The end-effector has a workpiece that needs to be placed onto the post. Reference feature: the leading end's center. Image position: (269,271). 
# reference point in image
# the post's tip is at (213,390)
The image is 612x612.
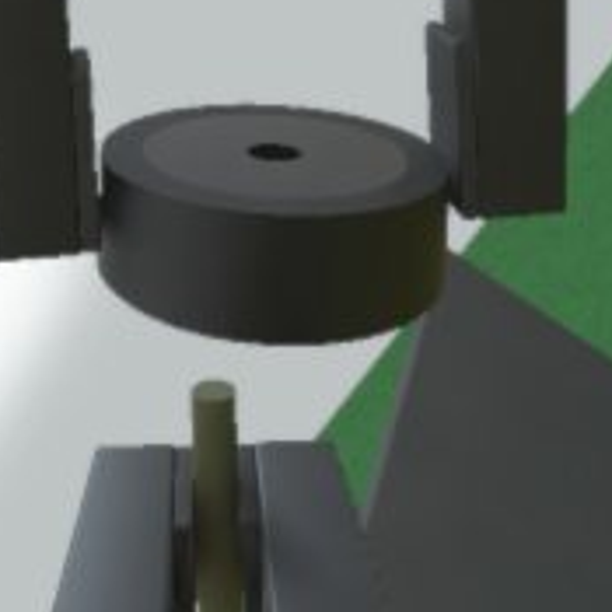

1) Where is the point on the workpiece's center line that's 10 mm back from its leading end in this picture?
(273,173)
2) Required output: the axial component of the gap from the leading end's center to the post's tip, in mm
13.8
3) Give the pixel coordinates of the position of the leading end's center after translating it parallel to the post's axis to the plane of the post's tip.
(272,406)
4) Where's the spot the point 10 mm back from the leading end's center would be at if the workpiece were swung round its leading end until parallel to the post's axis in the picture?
(266,172)
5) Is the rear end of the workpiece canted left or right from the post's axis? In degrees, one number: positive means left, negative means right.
-4
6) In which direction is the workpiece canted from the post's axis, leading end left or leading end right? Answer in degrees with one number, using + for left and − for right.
4
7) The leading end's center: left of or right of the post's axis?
right
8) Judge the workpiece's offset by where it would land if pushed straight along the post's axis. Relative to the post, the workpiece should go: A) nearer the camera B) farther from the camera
B
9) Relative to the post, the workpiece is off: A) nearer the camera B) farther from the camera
A
